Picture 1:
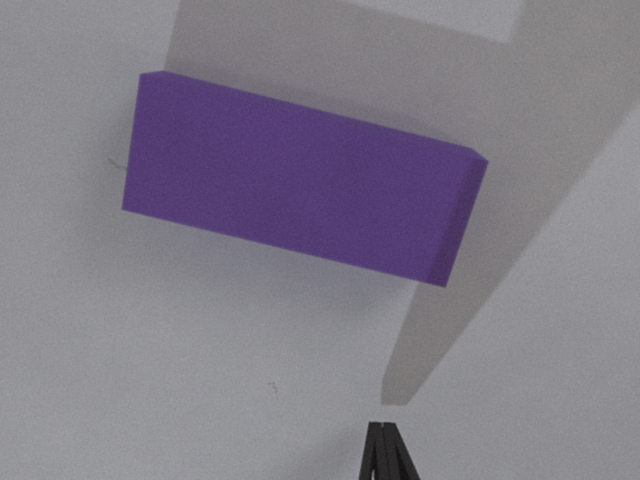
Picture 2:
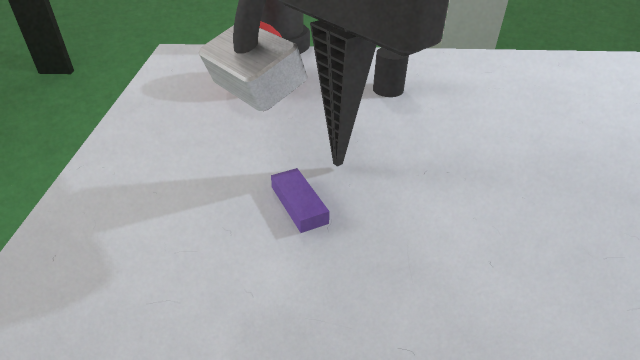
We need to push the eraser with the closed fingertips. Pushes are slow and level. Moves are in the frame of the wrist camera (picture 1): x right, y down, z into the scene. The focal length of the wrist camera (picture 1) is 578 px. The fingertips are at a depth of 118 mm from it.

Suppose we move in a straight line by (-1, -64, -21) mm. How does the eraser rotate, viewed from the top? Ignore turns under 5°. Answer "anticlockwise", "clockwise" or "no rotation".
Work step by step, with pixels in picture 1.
The push goes from (381, 434) to (390, 96).
In picture 1, it goes mostly up.
The center of mass is at (302, 178).
The push's line passes right of the center of mass.
Pushing up, right of the center of mass, turns it counterclockwise.
Answer: anticlockwise

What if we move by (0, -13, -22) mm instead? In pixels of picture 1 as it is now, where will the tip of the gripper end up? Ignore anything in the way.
(395, 402)
